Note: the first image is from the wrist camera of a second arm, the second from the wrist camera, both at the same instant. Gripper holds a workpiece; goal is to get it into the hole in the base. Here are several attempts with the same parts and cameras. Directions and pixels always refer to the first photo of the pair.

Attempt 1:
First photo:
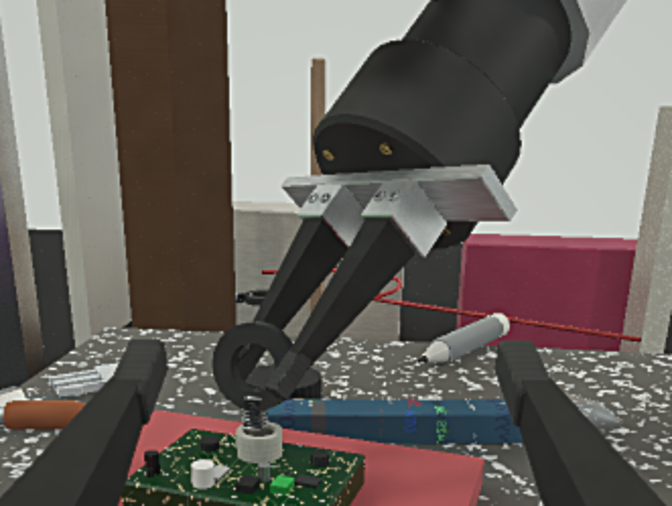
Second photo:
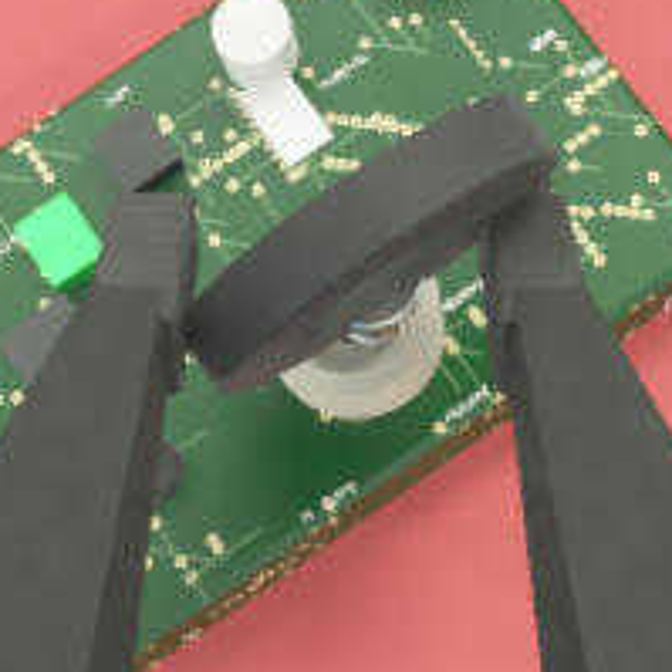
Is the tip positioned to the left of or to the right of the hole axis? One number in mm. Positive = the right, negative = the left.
-2
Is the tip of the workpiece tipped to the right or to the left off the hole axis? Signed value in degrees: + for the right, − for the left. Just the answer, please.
-2
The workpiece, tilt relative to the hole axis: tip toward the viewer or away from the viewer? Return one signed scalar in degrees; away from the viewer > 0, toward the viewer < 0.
-8
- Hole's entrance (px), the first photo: (259, 430)

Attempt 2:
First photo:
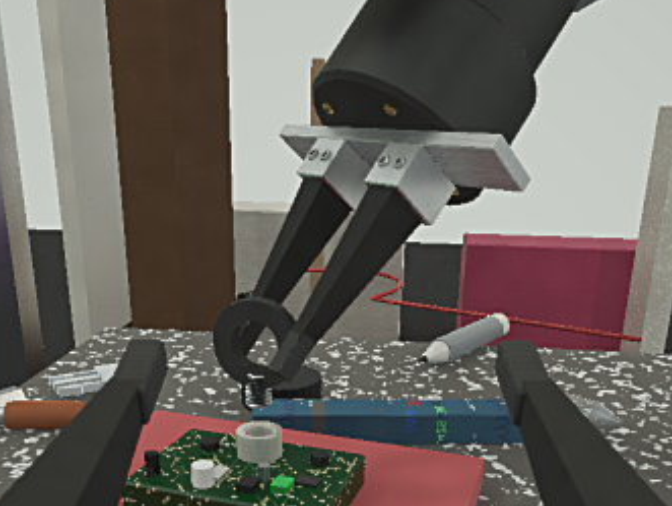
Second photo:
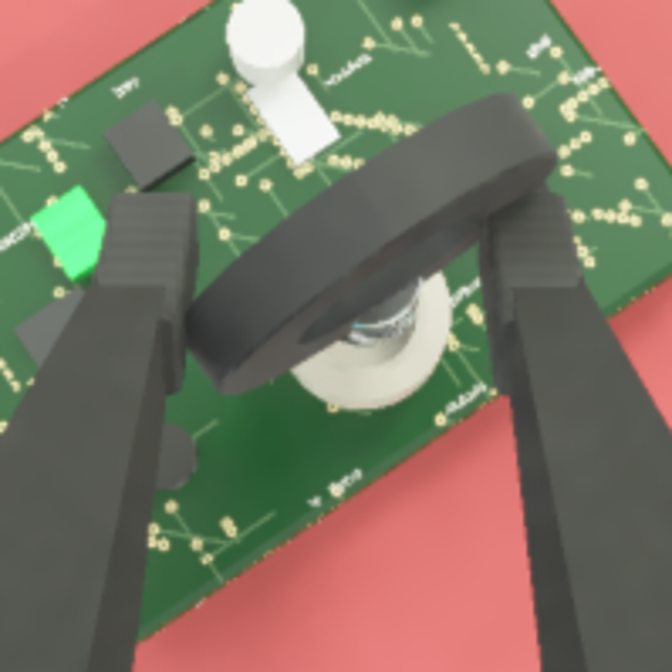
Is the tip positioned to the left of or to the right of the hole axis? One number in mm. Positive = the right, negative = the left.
0
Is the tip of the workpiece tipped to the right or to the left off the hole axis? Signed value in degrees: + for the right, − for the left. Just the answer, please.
0
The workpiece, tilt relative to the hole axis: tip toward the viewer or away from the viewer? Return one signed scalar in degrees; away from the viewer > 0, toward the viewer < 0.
0
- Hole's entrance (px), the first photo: (259, 430)

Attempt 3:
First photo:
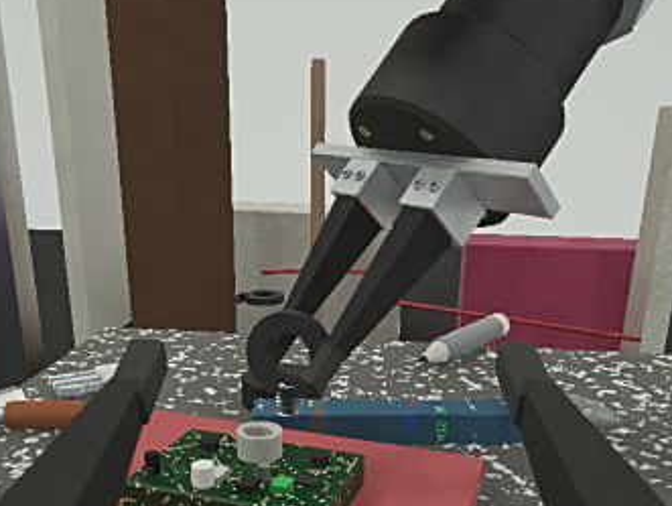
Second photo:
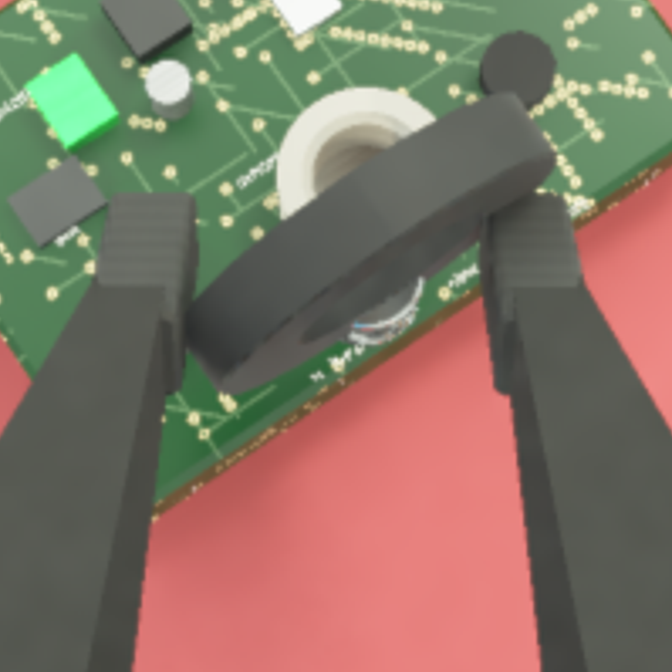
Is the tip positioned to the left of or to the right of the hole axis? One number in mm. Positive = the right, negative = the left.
11
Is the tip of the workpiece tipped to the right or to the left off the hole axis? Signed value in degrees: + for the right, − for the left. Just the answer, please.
-2
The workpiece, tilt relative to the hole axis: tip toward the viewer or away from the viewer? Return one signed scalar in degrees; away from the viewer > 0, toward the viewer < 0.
0
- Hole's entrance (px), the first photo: (259, 430)

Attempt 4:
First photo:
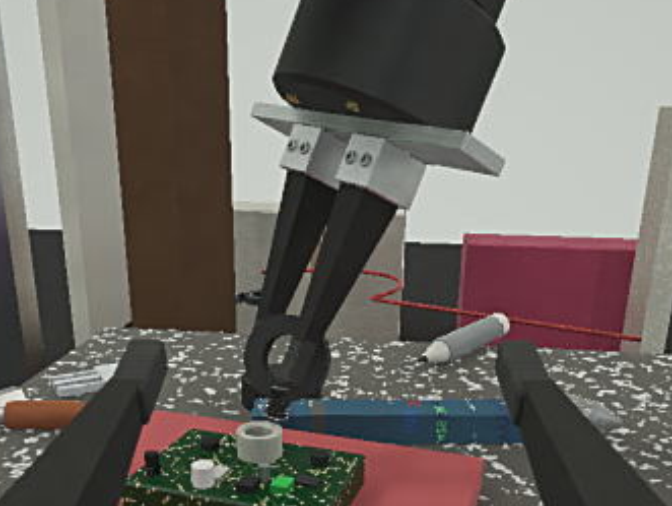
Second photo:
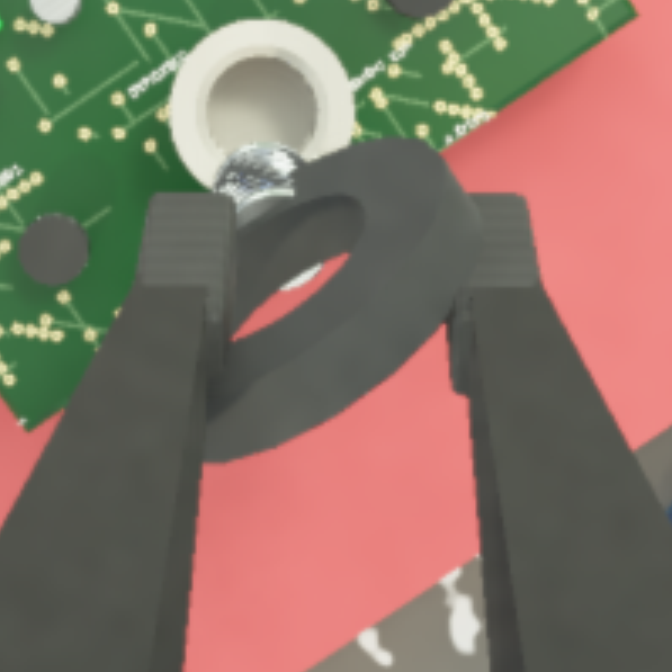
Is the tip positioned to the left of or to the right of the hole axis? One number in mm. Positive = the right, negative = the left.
6
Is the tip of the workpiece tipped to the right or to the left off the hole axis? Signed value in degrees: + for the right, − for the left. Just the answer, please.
-13
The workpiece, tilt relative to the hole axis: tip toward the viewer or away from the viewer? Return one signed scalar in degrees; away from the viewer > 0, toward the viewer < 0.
-13
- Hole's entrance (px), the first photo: (259, 430)

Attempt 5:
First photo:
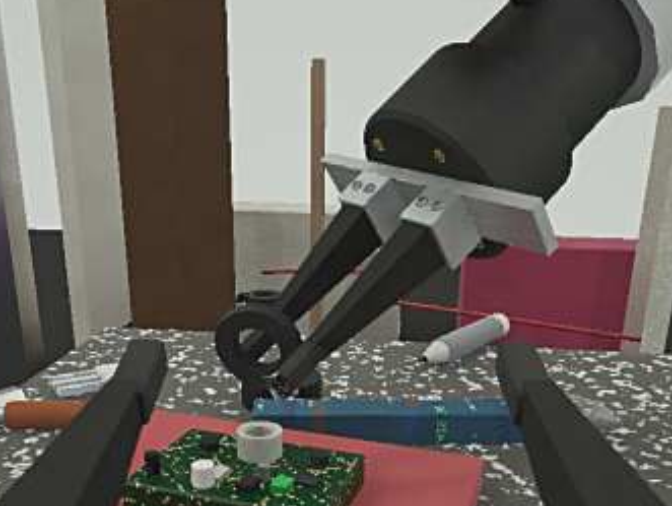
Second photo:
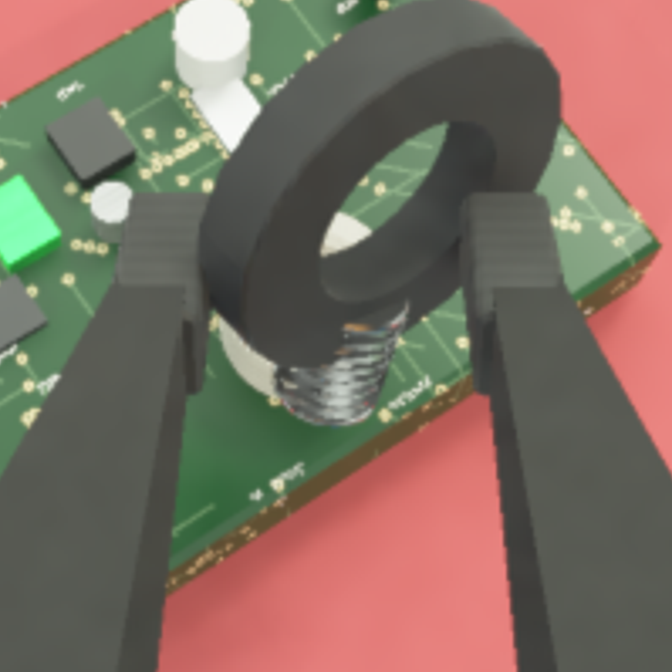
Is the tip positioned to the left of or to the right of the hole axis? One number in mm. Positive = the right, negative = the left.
11
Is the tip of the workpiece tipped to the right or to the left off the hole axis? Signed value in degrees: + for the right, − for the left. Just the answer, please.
27
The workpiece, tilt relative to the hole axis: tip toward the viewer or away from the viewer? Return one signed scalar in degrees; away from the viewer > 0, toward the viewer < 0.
7
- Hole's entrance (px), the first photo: (259, 430)

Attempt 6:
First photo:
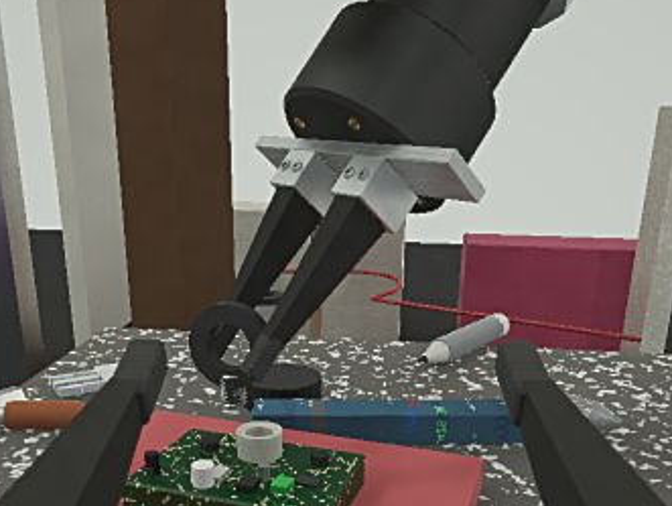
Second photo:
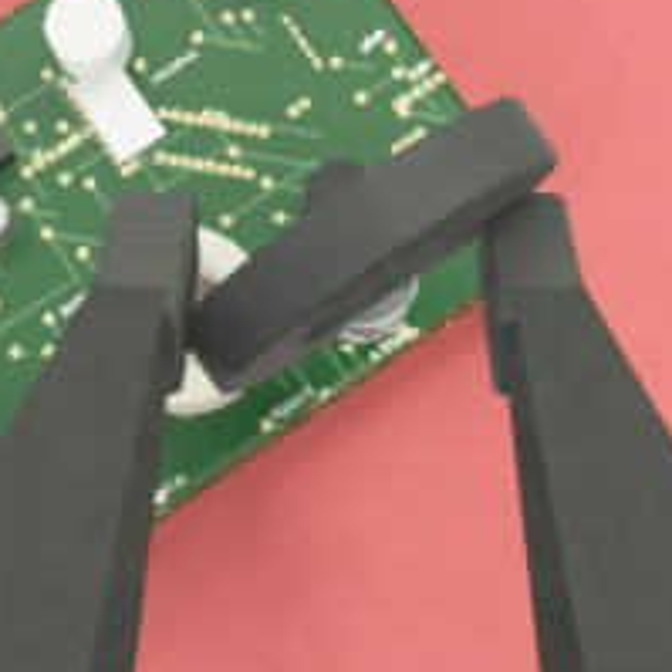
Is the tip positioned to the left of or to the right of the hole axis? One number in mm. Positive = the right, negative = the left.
-9
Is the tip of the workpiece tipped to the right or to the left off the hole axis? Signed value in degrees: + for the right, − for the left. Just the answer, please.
1
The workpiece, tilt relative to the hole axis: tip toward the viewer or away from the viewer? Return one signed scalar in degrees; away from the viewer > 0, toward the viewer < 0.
-2
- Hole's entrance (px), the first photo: (259, 430)
